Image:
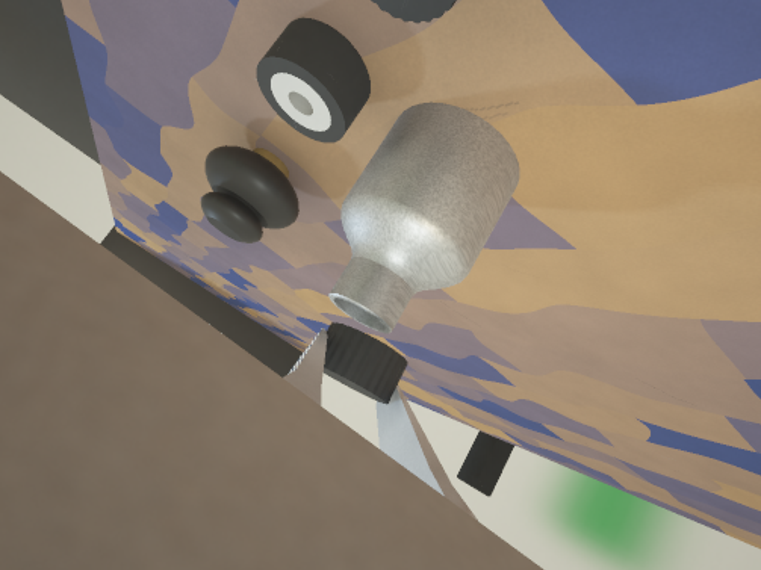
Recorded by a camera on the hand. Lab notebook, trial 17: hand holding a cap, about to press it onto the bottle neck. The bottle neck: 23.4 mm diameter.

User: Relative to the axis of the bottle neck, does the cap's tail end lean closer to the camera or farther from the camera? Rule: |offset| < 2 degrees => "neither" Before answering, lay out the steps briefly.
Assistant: If it were straight, the cap would be seen about 81° from end-on
It's seen about 80° from end-on
Its tail end leans 81 - 80 = 1° closer to the camera, so its leading end points farther from the camera
Answer: neither

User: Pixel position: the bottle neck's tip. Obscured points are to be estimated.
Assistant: x=359, y=314

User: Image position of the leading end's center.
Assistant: x=368, y=343

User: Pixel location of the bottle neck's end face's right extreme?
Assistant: x=389, y=332

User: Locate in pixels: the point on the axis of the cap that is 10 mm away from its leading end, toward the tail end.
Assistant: x=354, y=371

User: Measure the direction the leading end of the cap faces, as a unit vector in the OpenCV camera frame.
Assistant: [0.46, -0.86, 0.22]

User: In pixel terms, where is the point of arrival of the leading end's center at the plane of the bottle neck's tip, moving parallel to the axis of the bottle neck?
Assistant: x=378, y=327
